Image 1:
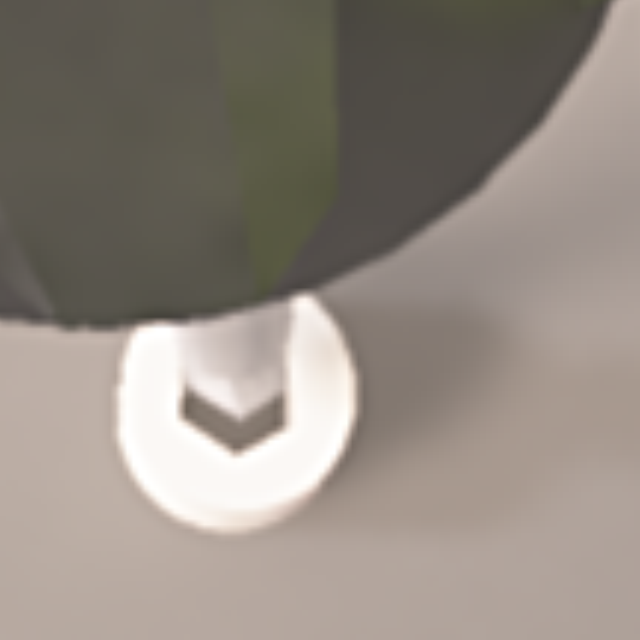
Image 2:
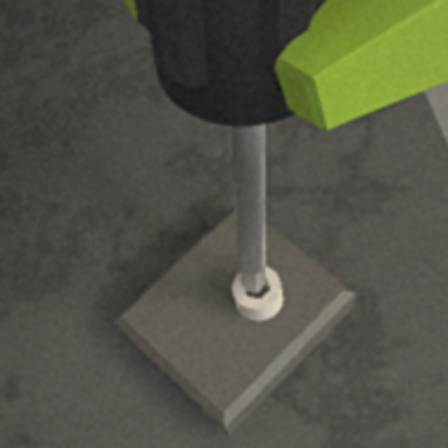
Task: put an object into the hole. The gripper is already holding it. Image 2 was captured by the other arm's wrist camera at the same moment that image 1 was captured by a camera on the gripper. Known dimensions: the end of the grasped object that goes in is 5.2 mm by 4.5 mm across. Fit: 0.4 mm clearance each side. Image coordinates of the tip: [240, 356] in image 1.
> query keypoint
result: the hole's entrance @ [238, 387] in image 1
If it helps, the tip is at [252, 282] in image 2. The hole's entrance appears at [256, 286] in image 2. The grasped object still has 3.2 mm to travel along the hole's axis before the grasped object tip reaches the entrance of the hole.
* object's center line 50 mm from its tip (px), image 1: [172, 45]
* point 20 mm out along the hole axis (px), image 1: [269, 292]
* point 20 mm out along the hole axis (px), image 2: [245, 240]
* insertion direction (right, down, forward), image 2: [0.00, 0.36, 0.93]
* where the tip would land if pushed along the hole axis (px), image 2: [254, 289]
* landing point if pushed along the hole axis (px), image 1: [235, 370]
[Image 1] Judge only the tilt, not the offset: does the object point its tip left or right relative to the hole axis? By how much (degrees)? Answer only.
right, 6°
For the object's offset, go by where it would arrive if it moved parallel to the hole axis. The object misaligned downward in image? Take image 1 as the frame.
No
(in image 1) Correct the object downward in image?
Yes
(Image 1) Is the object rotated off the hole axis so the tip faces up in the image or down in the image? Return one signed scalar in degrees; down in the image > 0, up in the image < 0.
-1
